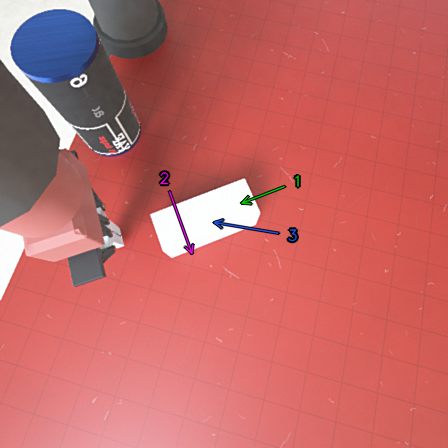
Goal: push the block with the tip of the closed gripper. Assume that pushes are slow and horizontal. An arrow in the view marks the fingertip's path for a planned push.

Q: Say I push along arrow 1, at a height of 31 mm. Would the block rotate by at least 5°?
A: No.
